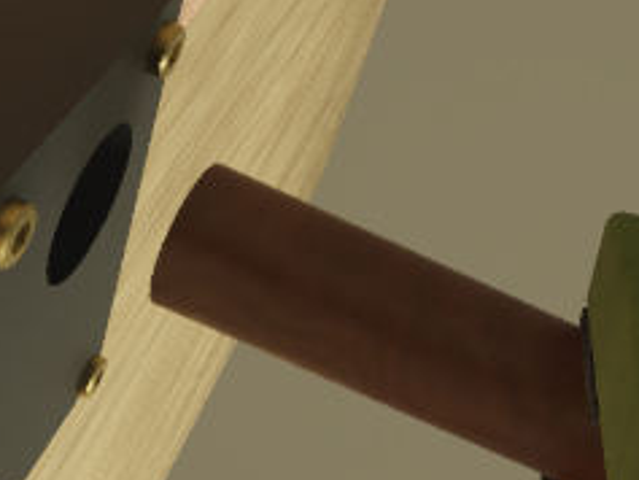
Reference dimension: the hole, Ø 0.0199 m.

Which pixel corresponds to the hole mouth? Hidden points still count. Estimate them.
(91, 204)
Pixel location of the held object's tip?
(187, 233)
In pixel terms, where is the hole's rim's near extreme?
(69, 195)
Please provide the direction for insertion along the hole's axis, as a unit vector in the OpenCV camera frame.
[-0.90, -0.40, -0.17]
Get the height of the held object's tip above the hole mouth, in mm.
11
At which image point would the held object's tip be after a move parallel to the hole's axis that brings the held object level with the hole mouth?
(95, 193)
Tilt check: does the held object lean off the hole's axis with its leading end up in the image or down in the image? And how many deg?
1° up
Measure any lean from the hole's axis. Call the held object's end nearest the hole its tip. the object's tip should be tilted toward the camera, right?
yes
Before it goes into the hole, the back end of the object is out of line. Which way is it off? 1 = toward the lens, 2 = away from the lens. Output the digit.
1
